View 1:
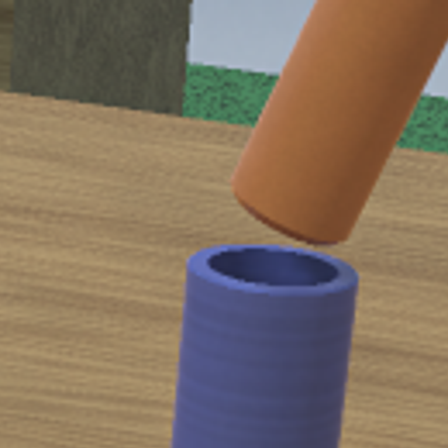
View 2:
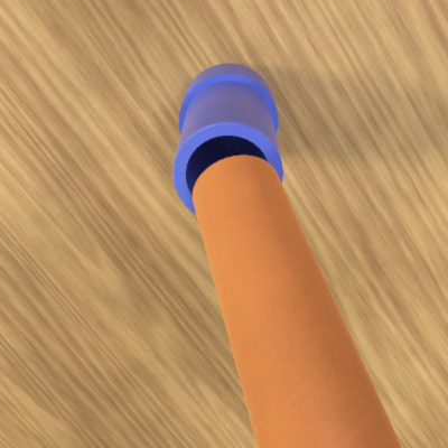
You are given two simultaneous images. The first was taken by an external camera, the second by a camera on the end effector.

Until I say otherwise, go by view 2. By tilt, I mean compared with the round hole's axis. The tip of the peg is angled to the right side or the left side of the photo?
It is angled to the left side.
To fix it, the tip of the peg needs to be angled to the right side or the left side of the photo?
It needs to be angled to the right side.
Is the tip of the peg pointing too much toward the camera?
Yes
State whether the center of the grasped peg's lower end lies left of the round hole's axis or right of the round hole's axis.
right
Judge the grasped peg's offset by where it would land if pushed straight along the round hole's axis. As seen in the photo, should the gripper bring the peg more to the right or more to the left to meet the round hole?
It should bring it more to the left.
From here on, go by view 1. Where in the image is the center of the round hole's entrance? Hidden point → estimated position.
[273, 267]
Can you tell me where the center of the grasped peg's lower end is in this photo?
[284, 217]
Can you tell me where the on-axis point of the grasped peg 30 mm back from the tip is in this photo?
[375, 34]
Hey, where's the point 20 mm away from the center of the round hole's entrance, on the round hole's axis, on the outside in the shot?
[287, 134]
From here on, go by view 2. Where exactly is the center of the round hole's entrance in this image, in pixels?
[227, 175]
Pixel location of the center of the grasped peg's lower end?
[234, 187]
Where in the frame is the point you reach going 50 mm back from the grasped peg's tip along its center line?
[301, 375]
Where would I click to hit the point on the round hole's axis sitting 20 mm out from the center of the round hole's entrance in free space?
[227, 211]
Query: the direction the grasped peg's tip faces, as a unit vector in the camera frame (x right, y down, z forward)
[-0.18, -0.61, 0.77]
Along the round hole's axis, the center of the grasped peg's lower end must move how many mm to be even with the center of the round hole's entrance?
7.4 mm
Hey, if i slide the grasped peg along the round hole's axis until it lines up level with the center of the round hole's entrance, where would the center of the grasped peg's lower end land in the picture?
[234, 174]
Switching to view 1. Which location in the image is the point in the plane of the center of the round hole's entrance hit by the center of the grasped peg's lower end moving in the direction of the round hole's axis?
[279, 265]
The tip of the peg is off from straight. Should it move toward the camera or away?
toward
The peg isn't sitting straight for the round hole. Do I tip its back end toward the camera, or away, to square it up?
Away
